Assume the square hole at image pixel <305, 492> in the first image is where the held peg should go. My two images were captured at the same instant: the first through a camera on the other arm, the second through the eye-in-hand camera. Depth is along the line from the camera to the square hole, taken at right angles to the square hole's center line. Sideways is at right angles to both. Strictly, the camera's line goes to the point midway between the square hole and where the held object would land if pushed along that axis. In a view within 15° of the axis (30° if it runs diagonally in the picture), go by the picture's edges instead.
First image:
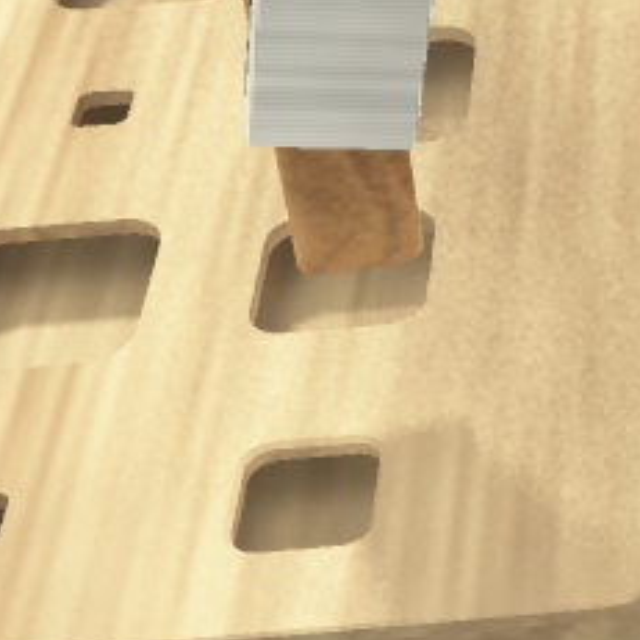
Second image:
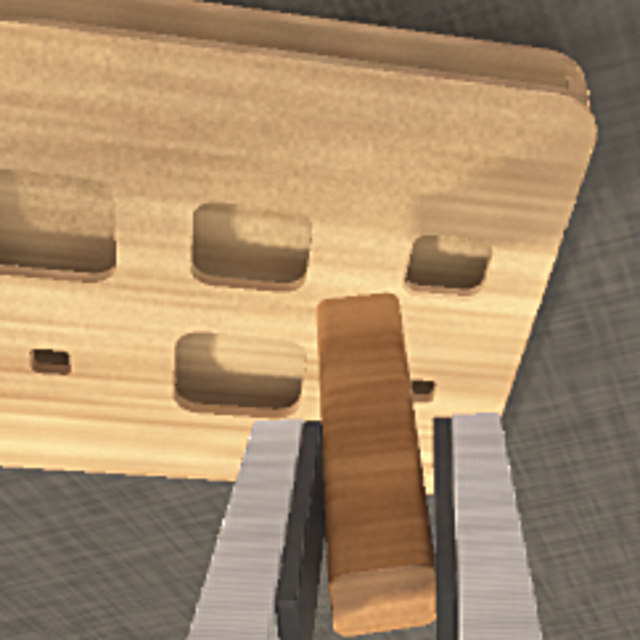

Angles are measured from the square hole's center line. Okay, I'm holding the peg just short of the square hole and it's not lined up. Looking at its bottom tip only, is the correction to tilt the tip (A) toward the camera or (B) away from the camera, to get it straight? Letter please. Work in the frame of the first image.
A
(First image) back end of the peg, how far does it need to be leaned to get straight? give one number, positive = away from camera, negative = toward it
+6°
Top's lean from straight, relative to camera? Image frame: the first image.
6° toward the camera.
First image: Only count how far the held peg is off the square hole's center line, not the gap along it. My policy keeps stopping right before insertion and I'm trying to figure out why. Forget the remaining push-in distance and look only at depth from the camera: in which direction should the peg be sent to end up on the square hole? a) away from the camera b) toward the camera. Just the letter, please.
b
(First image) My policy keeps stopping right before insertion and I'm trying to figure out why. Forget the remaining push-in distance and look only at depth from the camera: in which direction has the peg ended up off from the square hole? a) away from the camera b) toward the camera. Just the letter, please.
a
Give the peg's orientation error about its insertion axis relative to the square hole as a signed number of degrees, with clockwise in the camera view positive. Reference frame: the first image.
-11°
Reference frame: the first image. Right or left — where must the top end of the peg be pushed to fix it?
It must be pushed to the left.
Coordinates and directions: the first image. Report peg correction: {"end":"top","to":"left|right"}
{"end":"top","to":"left"}
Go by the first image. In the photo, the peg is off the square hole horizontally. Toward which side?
The right side
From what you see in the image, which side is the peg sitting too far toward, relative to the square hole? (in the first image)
The right
